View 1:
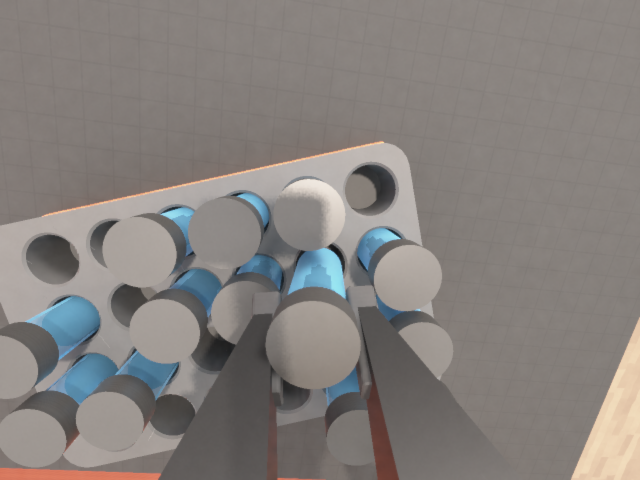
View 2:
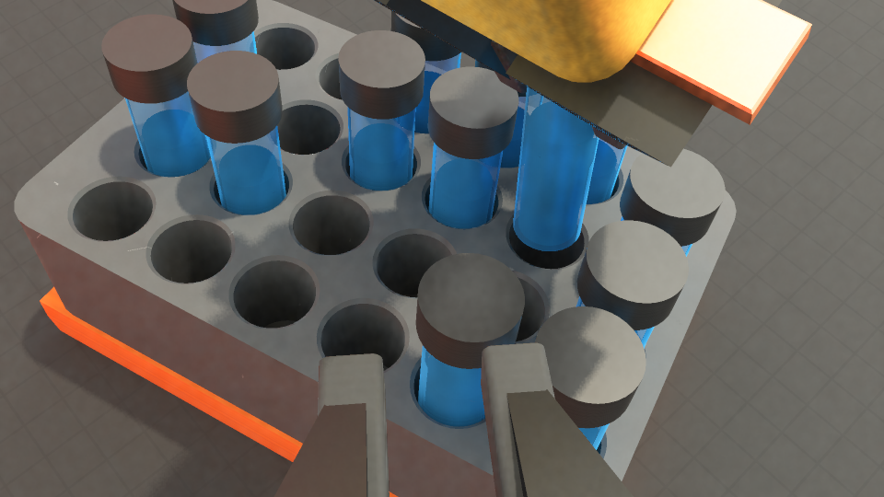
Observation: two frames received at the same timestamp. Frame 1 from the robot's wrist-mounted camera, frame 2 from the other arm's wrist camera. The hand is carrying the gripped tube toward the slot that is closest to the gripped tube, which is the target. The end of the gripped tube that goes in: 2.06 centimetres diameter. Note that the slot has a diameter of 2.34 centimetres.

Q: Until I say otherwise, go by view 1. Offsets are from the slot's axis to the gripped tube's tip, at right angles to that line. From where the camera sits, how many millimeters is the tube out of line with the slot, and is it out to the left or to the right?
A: 0.8 mm, to the left

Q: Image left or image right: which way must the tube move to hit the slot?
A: Image right

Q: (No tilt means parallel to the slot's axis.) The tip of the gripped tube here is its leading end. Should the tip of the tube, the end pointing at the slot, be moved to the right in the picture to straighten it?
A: No

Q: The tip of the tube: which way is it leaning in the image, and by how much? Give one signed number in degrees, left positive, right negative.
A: -4.1°
